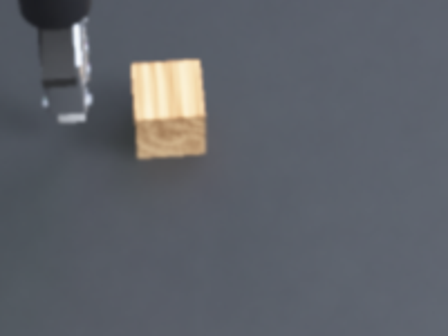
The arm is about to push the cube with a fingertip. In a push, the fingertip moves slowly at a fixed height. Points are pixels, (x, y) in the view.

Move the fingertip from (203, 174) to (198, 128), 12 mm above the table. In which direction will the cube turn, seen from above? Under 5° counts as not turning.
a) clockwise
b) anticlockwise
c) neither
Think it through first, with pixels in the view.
In the view, it goes mostly up.
The center of mass is at (168, 109).
The push's line passes right of the center of mass.
Pushing up, right of the center of mass, turns it counterclockwise.
Answer: b
